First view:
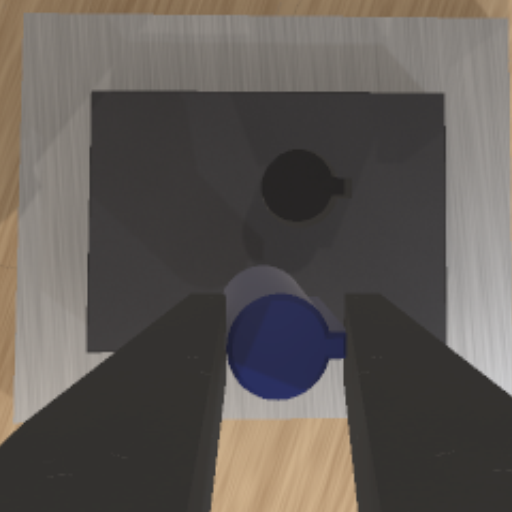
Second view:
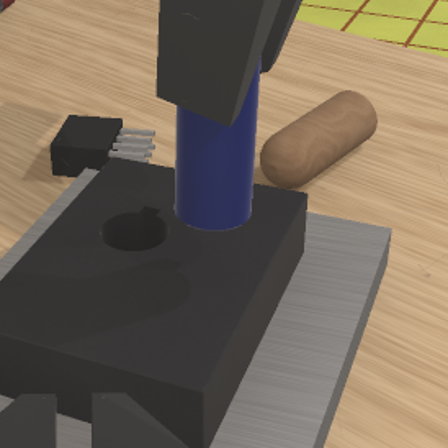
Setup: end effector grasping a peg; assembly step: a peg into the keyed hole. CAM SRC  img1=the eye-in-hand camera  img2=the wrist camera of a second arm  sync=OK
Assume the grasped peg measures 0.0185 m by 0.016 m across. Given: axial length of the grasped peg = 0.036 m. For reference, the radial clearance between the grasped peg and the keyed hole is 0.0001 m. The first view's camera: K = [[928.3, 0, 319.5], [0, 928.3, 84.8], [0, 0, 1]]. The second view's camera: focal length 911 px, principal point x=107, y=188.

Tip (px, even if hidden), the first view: x=261, y=307
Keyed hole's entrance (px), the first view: x=300, y=188
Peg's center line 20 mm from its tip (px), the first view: x=270, y=327
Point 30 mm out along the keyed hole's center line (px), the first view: x=307, y=194
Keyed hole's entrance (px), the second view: x=134, y=231
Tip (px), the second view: x=212, y=214
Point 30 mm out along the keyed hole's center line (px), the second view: x=129, y=116
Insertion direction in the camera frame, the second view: [0.05, 0.85, 0.52]
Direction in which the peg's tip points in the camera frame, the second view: [0.02, 0.88, 0.47]
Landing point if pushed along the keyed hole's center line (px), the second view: x=212, y=270
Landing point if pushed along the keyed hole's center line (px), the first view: x=261, y=295

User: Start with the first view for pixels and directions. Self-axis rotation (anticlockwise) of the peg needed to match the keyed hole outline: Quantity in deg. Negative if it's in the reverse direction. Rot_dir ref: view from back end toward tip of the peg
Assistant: 0

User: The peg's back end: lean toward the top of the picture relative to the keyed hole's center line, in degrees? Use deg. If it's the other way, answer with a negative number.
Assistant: 0

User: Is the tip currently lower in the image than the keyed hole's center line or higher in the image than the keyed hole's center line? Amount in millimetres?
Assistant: 22 mm lower

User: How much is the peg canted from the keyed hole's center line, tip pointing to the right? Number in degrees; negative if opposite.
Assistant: -4

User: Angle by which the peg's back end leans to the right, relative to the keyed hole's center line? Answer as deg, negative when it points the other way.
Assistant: 4

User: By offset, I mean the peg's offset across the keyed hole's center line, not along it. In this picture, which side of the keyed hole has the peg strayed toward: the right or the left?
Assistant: It has strayed toward the left.

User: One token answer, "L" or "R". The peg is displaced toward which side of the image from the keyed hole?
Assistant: L

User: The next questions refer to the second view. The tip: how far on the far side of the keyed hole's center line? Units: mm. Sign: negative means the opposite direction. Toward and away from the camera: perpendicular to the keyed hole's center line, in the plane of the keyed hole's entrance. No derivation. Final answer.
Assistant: -16

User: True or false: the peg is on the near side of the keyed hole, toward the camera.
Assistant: True

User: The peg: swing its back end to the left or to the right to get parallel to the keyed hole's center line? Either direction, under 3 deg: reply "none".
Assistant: none
